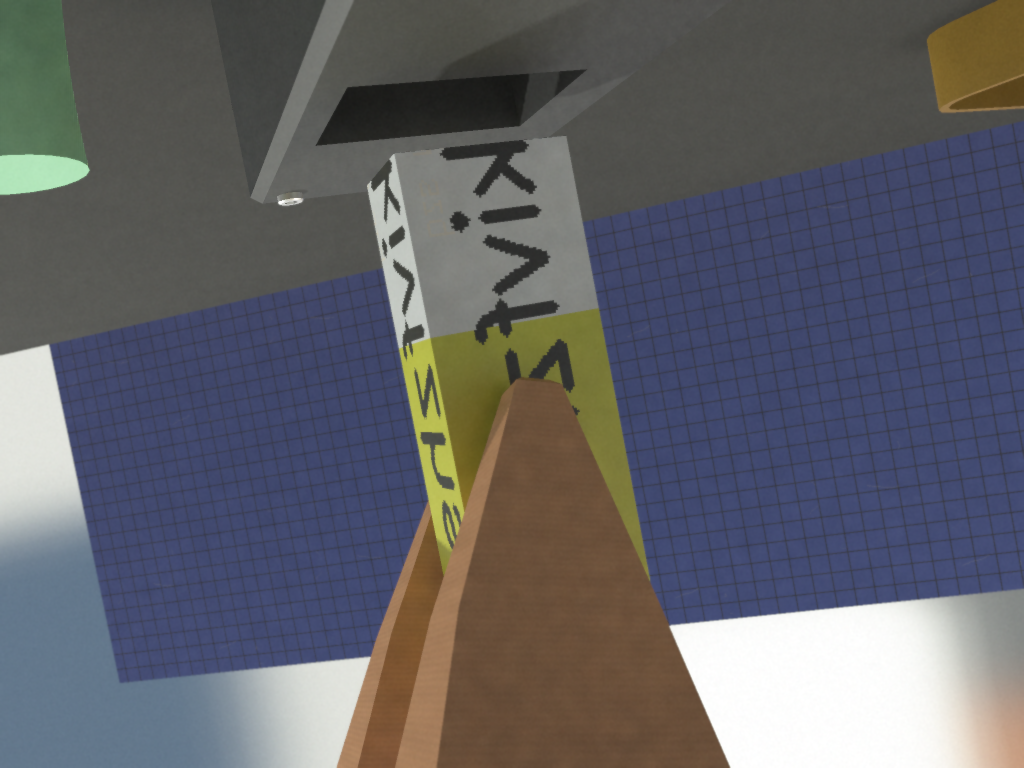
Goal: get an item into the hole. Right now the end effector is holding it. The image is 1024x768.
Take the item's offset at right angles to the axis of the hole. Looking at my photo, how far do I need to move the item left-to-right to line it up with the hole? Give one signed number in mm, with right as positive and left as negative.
-1.1 mm

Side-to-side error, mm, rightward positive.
1.1 mm
